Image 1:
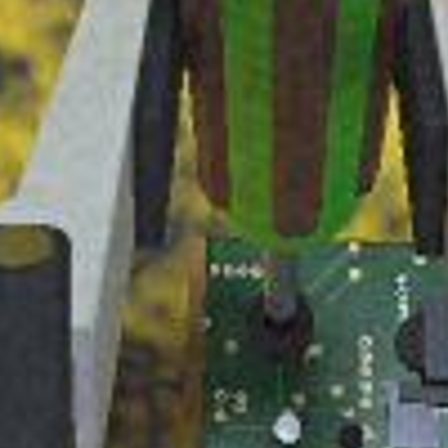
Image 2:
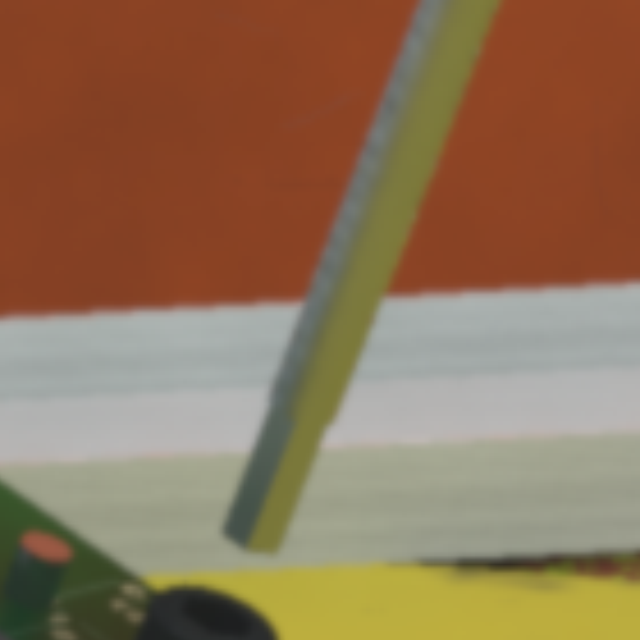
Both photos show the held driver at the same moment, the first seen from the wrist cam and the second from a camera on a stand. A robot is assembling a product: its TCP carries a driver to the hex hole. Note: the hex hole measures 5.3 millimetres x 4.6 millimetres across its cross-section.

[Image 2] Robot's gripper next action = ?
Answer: It's lined up and straight, so slide it straight in.
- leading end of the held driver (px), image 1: (279, 305)
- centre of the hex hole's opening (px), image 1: (280, 318)
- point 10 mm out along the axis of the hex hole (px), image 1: (281, 297)
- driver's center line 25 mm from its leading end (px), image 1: (281, 247)
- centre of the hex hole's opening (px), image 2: (217, 617)
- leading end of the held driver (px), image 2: (250, 539)
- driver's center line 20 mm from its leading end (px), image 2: (353, 274)
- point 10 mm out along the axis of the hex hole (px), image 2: (267, 487)
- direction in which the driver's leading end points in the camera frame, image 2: [-0.25, 0.86, 0.45]
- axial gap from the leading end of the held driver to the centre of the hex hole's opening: 6.1 mm
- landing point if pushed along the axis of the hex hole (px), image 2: (220, 617)
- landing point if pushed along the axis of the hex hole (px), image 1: (279, 317)

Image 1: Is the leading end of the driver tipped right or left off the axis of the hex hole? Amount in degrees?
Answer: 0°
